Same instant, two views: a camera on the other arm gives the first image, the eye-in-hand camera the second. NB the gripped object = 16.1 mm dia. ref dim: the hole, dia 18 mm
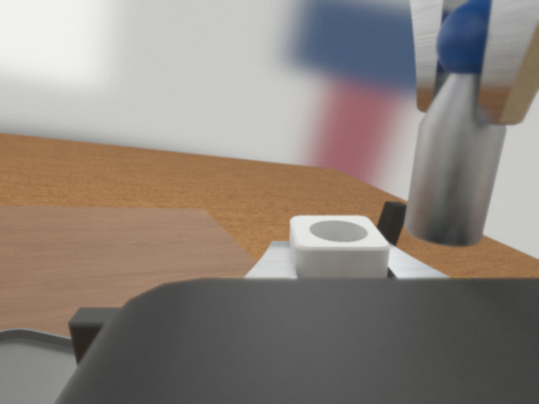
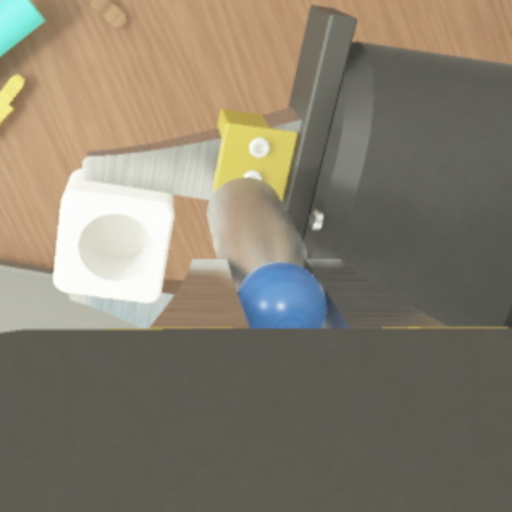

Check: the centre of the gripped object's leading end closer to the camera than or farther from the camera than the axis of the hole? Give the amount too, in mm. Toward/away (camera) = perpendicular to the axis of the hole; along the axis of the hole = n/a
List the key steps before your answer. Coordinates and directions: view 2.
View 2: leading end at (244, 211), hole at (115, 248)
View 1: leading end at (441, 232), hole at (338, 230)
Let g be the gap along the axis, d the offset away from view 2's camera, and s the offset to the right in view 2
s ≈ 29.4 mm
In view 2 it looks -11.9 mm out along the axis: 0.43 g + 0.88 d - 0.19 s = -11.9
In view 1 it looks 1.5 mm out along the axis: 0.93 g - 0.15 d - 0.34 s = 1.5
Solving: g = 10.4 mm, d = -12.2 mm
Answer: Closer, 12.2 mm
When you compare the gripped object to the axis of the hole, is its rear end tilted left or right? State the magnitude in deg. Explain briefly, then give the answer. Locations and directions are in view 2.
Leading end at (244, 211)
30 mm back along its center line: (268, 276)
If it were straight, that would be at (262, 276)
The difference has a component of 6.3 px right
At about 5.72 px/mm, that's 6.3 / 5.72 = 1.1 mm
Its rear end leans asin(1.1 / 30) = 2° that way, so its leading end points left
Answer: Right, 2°
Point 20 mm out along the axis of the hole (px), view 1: (342, 166)
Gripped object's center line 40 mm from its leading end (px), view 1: (476, 43)
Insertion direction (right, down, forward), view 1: [0.00, 0.95, 0.30]
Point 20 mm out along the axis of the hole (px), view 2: (109, 288)
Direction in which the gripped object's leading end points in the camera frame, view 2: [-0.03, -0.36, 0.93]
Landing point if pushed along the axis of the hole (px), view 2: (239, 194)
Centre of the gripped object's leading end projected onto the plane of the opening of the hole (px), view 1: (434, 272)
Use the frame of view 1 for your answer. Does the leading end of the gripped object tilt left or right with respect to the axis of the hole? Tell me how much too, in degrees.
Left, 1°
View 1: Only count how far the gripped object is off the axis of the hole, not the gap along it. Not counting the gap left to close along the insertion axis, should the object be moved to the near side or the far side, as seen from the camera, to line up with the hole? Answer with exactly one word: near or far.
far
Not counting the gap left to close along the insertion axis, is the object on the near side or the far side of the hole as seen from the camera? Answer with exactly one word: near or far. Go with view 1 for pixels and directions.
near
